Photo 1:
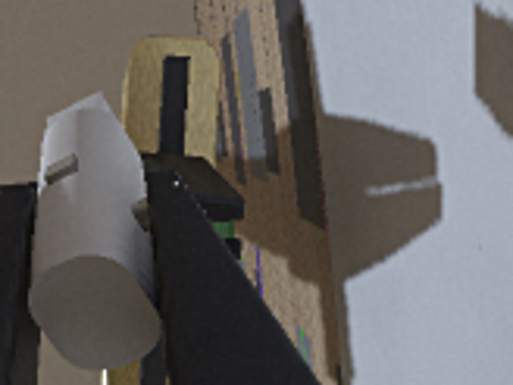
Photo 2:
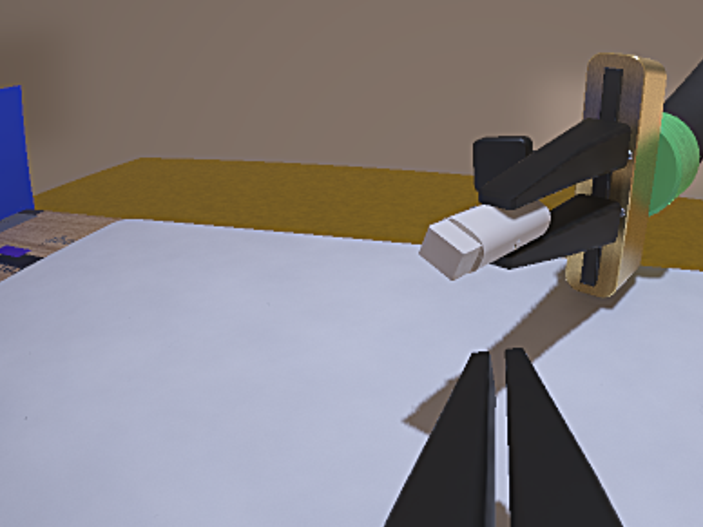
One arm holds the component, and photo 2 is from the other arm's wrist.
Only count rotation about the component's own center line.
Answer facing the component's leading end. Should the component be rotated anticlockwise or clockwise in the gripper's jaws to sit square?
anticlockwise

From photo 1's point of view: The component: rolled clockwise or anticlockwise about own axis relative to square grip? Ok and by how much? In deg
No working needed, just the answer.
anticlockwise, 22 degrees
